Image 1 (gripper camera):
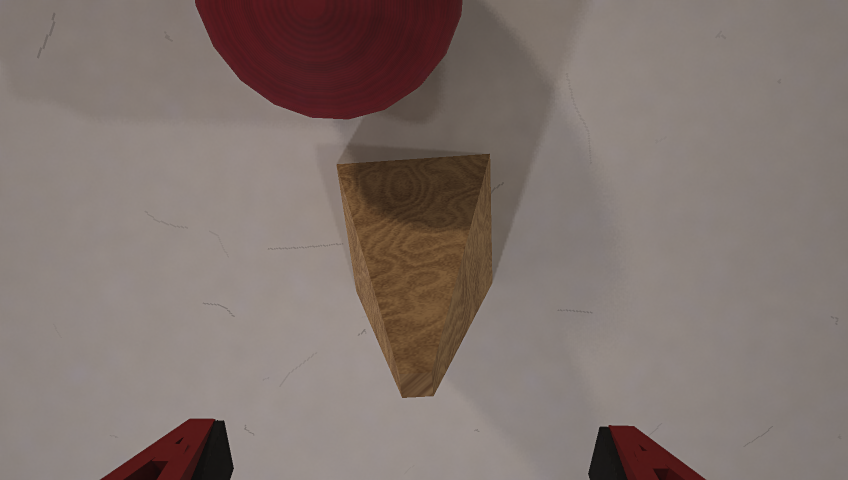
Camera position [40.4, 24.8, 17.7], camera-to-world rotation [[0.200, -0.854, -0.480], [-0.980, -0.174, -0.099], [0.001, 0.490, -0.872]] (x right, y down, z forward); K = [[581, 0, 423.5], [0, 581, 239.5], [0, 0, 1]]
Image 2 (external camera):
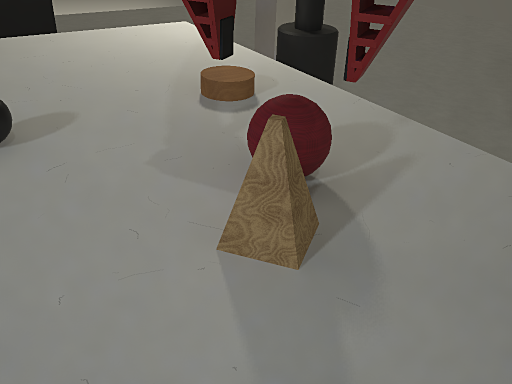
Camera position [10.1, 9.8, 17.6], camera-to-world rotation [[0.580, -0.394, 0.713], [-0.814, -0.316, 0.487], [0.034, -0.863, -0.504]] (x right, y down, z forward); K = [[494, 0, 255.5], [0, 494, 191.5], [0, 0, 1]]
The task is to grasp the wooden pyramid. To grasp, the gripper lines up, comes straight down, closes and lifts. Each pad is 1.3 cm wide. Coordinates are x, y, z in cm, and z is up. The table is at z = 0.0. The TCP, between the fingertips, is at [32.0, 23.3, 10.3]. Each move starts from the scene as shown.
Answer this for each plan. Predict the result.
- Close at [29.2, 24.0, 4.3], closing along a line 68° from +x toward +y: It slips out as the fingers close.
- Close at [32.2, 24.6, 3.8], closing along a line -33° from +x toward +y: It slips out as the fingers close.
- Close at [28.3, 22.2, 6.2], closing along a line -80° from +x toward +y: The fingers miss it, and close on air.
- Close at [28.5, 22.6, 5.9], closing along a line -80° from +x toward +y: The fingers miss it, and close on air.
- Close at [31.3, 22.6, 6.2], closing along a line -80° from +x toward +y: It's held firmly, and lifts cleanly.
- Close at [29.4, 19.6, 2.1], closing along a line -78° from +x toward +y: A finger hits the wooden pyramid on the way in.
